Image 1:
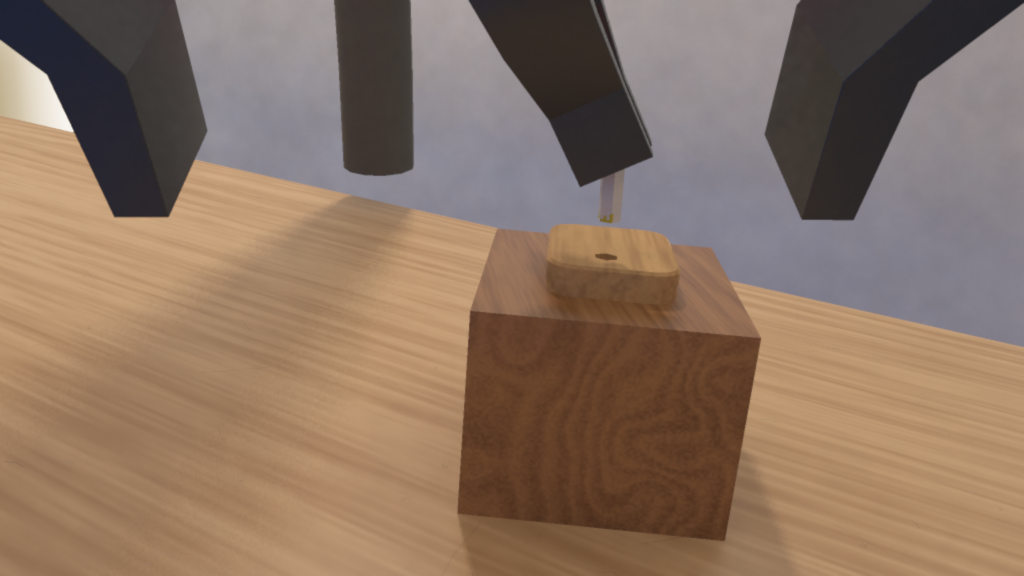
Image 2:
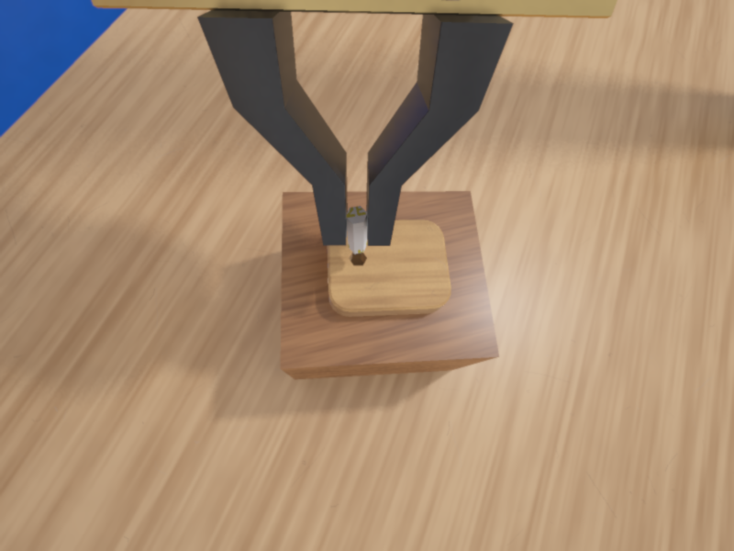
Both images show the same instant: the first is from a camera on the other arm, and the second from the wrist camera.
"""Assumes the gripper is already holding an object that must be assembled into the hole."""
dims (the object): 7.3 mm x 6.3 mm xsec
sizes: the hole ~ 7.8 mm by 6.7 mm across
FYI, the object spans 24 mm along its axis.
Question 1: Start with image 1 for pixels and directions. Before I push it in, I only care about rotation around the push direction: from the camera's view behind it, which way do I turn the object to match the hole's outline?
Clockwise

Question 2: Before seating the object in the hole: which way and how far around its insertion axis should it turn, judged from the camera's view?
clockwise 7°

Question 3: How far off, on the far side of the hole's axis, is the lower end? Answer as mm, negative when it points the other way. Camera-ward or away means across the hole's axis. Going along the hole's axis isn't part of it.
-1.0

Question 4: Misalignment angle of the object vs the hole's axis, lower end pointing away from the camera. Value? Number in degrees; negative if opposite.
5

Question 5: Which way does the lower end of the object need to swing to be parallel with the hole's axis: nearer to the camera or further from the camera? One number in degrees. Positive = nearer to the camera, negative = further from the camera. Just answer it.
5
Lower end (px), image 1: (609, 219)
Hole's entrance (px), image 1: (606, 256)
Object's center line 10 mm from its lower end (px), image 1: (611, 188)
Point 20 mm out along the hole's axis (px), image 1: (613, 193)
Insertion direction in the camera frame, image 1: [-0.07, 0.94, 0.32]
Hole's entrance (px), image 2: (358, 258)
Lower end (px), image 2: (357, 245)
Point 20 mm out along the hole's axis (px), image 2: (361, 238)
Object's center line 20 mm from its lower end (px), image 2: (356, 220)
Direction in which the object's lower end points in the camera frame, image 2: [-0.01, 0.36, 0.93]
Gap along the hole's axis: 12.0 mm
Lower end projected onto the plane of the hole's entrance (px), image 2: (355, 257)
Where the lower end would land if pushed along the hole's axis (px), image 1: (604, 257)

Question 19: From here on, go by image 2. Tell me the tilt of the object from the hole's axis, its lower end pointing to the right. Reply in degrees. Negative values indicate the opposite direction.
5

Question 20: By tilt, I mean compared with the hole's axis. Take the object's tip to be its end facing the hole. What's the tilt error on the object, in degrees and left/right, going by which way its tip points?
5° right
